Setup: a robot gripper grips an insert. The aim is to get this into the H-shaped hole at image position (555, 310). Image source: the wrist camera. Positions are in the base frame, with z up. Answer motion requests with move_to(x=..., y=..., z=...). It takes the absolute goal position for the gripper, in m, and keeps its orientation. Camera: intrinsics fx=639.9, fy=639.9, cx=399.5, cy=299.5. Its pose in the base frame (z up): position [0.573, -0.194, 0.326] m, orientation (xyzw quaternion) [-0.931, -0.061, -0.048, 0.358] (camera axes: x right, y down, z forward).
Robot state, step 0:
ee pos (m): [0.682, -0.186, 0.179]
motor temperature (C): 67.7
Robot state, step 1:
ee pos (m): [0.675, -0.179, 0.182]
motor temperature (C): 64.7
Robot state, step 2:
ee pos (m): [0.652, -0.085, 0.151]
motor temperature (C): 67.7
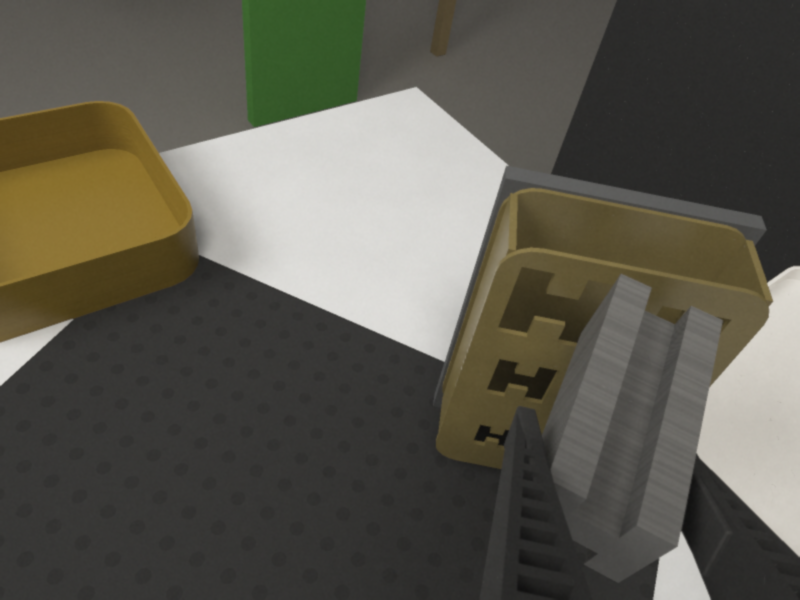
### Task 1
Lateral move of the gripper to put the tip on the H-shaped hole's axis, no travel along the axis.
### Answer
move_to(x=0.622, y=-0.083, z=0.137)
